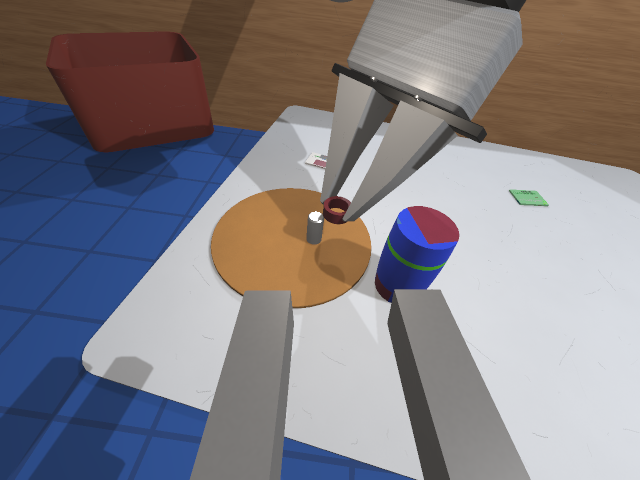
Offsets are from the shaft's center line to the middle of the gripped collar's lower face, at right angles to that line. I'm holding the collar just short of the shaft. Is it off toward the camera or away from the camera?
It's off away from the camera.

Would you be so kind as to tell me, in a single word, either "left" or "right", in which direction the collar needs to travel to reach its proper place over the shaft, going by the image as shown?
left
